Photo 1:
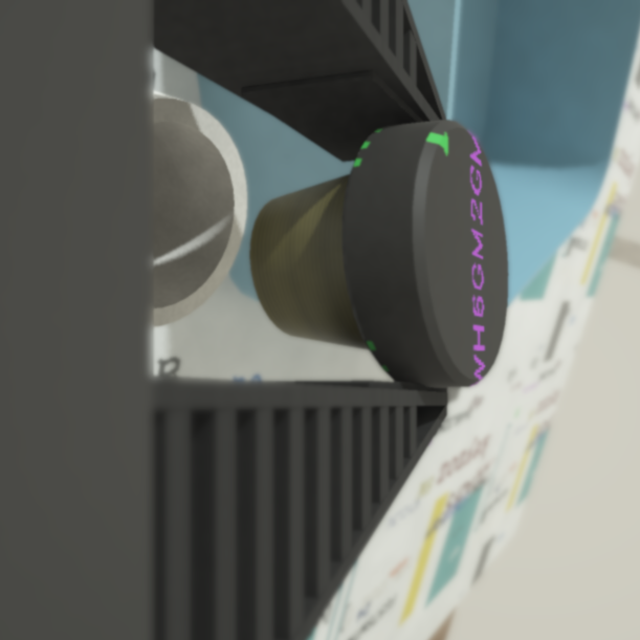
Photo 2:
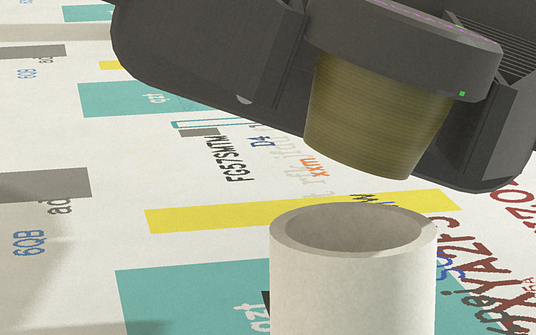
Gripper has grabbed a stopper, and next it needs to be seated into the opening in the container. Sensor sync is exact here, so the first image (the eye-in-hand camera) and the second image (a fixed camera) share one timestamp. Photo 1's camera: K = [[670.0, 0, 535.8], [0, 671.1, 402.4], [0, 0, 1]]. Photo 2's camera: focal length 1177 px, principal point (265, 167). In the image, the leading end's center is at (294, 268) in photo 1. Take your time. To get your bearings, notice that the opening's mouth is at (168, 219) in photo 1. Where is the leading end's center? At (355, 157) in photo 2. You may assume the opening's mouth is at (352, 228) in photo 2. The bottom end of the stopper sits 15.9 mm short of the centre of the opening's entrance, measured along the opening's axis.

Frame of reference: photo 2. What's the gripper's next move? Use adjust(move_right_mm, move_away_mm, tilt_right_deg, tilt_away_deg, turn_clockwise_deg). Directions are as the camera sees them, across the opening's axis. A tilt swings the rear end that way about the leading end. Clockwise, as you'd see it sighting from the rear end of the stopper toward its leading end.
adjust(-0.3, 7.4, -20, -5, 0)
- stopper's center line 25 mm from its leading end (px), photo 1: (456, 259)
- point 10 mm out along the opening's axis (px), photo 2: (353, 177)
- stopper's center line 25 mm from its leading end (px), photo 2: (405, 26)
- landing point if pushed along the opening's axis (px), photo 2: (354, 241)
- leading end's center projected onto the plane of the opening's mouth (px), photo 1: (204, 235)
